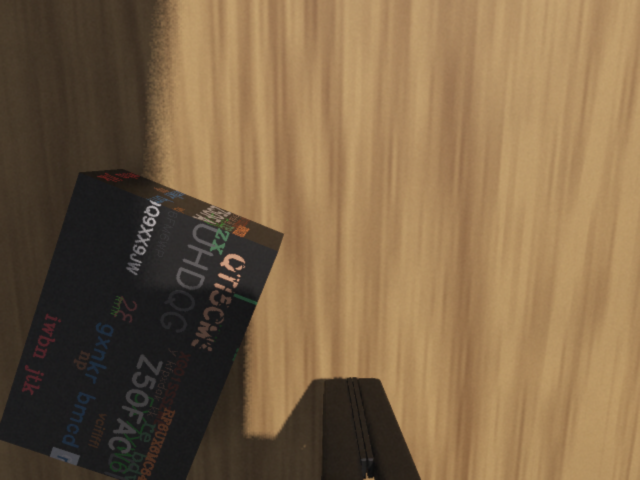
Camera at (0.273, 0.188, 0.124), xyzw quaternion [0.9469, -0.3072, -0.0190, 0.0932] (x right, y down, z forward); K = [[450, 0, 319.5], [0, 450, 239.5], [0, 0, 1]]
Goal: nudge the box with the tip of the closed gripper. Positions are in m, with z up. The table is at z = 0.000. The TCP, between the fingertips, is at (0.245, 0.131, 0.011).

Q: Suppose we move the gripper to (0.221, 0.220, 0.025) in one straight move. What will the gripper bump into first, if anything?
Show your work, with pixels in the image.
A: Path of the gripper's tip: (351, 384) to (29, 171)
Height above the table: 0.011 m to 0.025 m
After 0.027 m, a finger hits the box at (239, 341).
Answer: The box

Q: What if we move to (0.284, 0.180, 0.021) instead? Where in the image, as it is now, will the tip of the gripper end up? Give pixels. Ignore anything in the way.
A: (372, 150)

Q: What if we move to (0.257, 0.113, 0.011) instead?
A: (424, 408)

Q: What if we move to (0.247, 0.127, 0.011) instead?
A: (365, 392)

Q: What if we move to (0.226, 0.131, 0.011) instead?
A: (294, 422)
